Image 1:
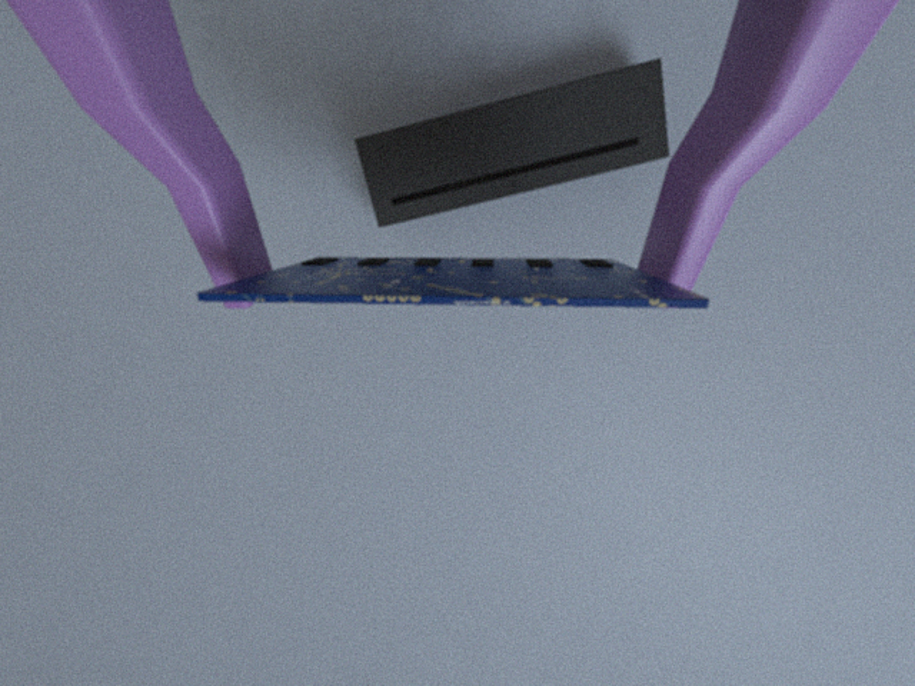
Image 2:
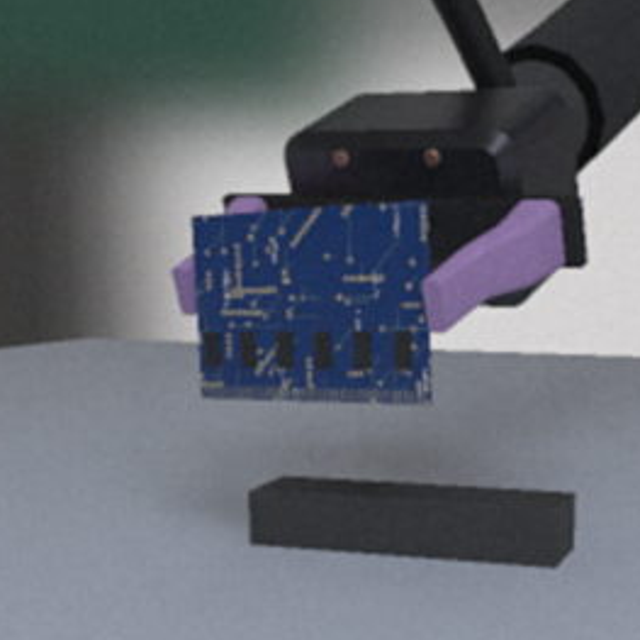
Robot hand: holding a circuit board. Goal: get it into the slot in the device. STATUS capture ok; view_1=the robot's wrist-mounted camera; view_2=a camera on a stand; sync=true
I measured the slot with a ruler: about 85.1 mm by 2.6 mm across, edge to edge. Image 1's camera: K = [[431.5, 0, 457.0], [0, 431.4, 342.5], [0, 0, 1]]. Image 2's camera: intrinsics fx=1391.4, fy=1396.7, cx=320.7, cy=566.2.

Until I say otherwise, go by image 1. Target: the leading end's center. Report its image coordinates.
(462, 260)
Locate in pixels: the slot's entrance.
(511, 171)
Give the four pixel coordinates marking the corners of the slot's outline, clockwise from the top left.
(393, 197), (634, 136), (635, 145), (395, 204)
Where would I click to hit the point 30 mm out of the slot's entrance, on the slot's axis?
(521, 162)
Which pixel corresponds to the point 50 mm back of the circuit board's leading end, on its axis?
(447, 292)
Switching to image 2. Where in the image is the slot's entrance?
(399, 494)
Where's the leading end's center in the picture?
(311, 401)
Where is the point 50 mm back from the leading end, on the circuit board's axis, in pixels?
(303, 232)
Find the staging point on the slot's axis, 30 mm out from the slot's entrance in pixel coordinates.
(400, 400)
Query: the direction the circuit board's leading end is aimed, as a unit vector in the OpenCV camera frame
[0.04, 0.97, 0.22]
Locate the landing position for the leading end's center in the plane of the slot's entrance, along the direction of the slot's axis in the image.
(311, 502)
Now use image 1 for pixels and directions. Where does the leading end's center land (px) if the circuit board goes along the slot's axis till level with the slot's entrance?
(463, 250)
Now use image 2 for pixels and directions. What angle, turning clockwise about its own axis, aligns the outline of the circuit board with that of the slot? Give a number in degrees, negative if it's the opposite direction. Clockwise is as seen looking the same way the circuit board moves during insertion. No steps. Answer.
-13.1
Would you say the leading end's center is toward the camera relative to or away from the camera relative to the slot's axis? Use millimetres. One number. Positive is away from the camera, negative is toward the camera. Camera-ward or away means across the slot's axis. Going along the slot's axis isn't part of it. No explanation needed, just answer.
-13.6
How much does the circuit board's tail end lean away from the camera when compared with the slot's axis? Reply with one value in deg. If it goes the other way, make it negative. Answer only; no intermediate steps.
0.8
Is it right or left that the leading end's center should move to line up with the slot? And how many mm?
Right, 27.7 mm
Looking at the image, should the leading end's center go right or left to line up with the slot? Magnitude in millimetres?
Right, 27.7 mm
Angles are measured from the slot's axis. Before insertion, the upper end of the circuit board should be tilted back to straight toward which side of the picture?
Right
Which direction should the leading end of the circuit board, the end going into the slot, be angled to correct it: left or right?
left
